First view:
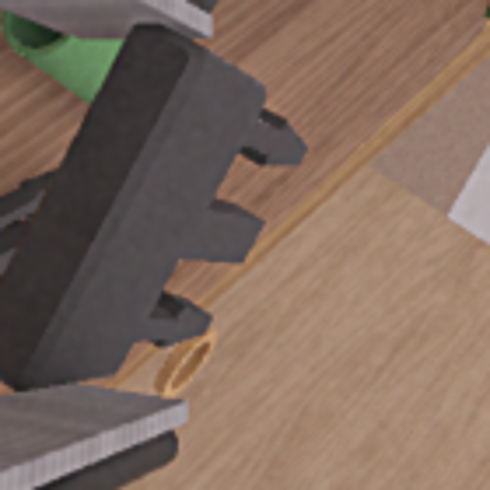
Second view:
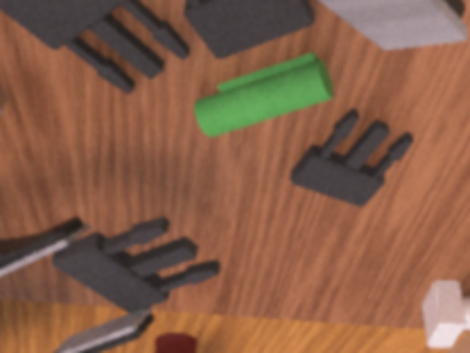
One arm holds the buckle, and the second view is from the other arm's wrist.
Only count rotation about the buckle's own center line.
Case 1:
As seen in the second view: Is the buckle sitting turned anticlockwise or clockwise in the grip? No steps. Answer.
Anticlockwise

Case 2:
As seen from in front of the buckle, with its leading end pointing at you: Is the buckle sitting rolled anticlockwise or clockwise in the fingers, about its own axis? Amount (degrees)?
Anticlockwise, 26°

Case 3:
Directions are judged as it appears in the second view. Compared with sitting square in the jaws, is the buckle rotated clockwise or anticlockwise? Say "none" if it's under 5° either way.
Anticlockwise
